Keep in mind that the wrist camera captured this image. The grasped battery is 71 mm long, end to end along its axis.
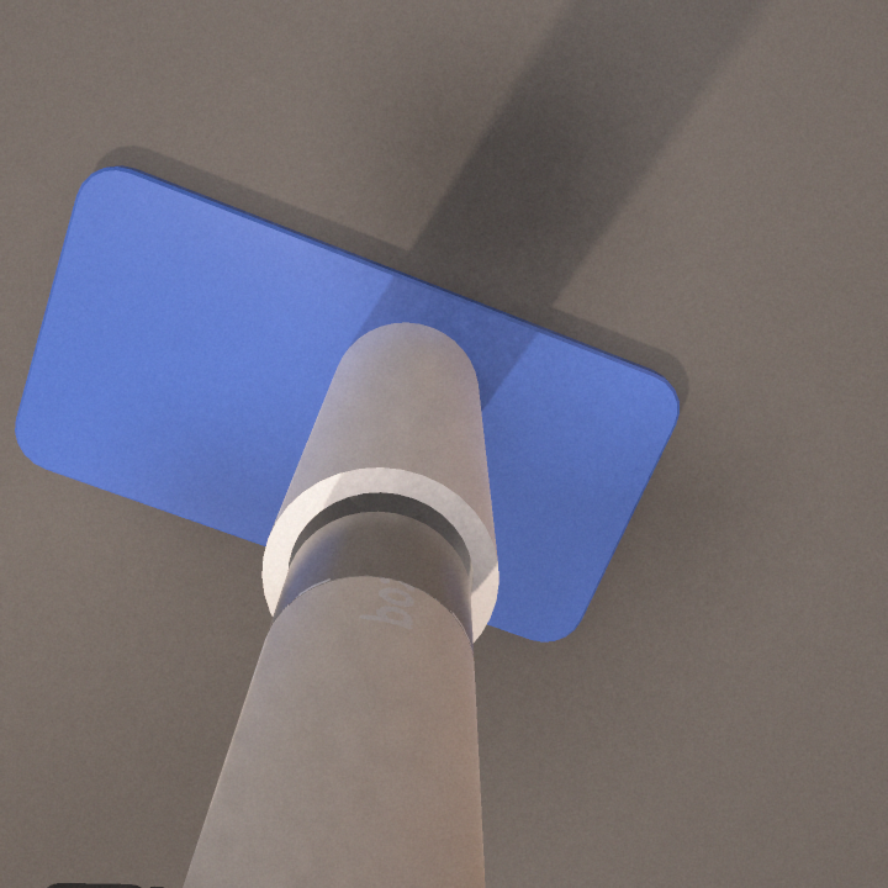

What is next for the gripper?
It's lined up and straight, so guide it straight in.
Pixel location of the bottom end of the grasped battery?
x=378, y=596
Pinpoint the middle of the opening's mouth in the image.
x=380, y=578
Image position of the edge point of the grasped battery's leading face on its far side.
x=367, y=676
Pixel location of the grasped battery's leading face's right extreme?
x=469, y=608
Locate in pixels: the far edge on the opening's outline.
x=369, y=659
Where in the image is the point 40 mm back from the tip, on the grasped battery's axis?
x=345, y=836
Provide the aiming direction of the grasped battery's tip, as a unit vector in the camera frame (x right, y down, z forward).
[0.00, -0.32, 0.95]
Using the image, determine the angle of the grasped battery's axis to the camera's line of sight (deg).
27.2°
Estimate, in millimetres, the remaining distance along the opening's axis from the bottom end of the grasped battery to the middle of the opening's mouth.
5 mm
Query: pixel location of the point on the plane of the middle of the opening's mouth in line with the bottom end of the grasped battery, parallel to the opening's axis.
x=380, y=576
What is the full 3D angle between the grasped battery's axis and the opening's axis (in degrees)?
0.0°
